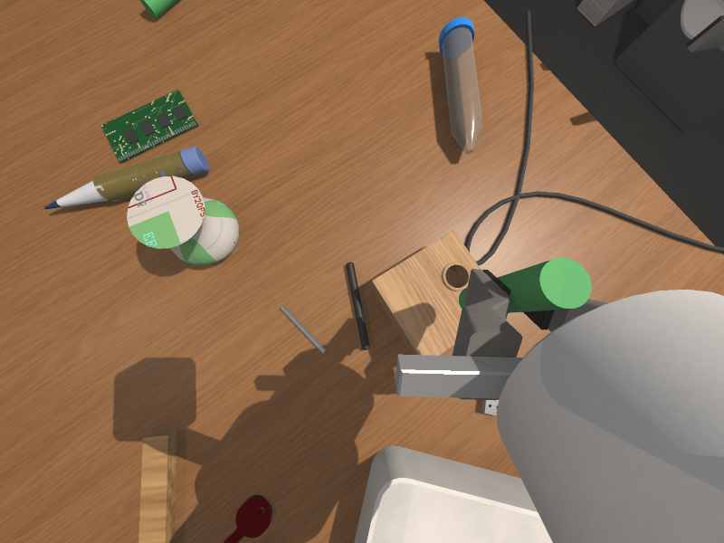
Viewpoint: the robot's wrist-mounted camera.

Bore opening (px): [457, 276]
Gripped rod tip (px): [473, 300]
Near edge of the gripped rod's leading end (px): [459, 303]
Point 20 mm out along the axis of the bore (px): [470, 271]
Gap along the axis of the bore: 31.4 mm
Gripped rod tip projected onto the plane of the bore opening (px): [451, 302]
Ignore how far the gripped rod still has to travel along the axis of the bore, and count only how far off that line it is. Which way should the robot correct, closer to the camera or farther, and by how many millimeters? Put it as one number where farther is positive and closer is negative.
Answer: +8.4 mm
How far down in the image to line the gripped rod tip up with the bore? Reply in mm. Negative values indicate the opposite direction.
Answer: -15.7
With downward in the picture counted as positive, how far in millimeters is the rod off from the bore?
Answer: +15.7 mm
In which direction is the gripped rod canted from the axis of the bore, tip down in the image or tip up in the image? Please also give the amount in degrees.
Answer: Down, 3°
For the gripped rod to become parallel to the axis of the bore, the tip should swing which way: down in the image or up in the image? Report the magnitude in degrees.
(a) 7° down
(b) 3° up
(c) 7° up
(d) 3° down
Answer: b
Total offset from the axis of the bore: 17.8 mm
